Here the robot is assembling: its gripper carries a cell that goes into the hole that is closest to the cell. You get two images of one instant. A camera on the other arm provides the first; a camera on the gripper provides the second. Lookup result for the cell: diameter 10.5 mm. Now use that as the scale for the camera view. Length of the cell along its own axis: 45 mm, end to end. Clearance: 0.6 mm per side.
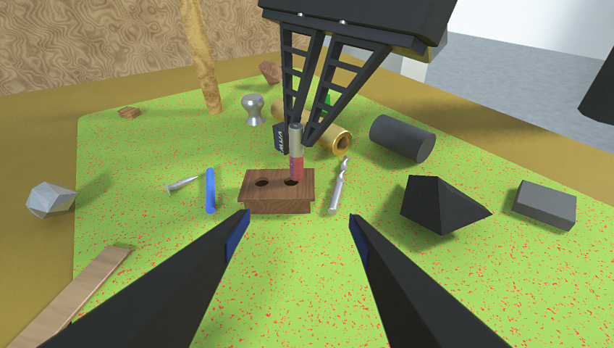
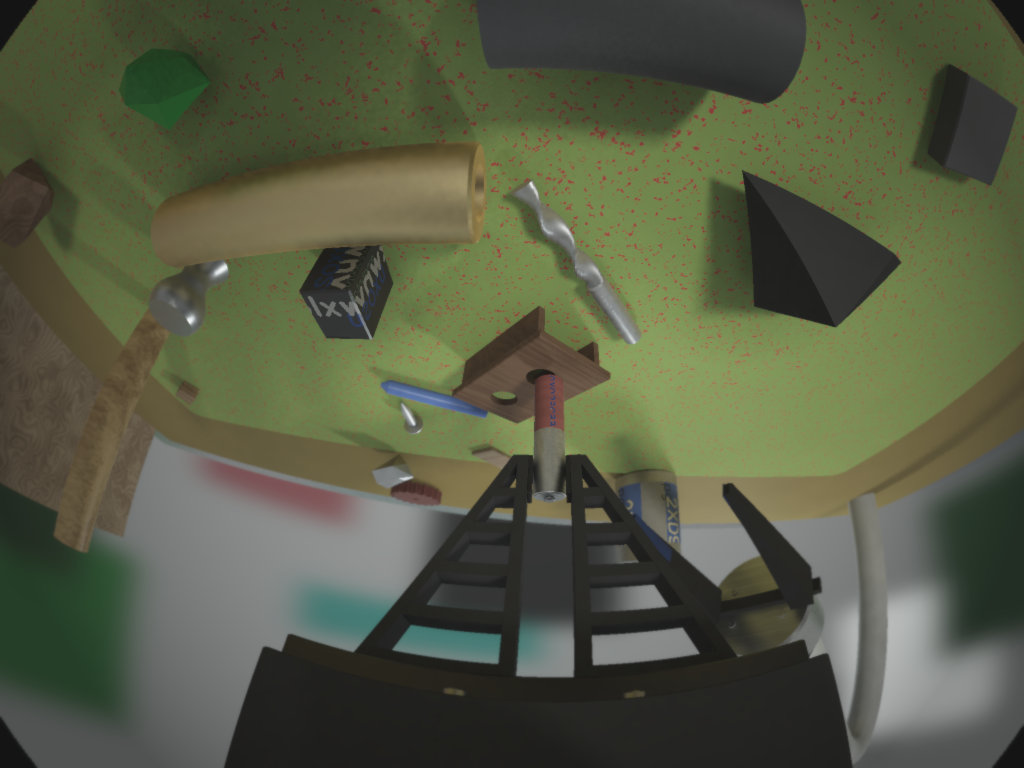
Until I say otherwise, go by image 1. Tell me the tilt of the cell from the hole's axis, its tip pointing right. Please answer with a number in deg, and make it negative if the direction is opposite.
-3
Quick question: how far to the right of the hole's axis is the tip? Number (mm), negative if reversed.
4.4
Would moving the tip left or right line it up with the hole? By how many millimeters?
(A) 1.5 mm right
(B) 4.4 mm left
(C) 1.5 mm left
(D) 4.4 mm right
B
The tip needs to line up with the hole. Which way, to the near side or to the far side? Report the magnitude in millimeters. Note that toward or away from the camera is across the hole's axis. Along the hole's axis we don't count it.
Far side, 0.5 mm
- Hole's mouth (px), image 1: (291, 181)
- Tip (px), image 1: (296, 177)
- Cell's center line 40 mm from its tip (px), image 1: (296, 131)
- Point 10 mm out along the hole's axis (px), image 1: (290, 170)
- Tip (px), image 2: (549, 382)
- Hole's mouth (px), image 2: (541, 377)
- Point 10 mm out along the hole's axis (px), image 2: (540, 400)
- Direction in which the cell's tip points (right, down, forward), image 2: [0.04, -0.83, 0.56]
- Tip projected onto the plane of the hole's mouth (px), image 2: (549, 373)
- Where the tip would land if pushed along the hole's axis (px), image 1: (296, 181)
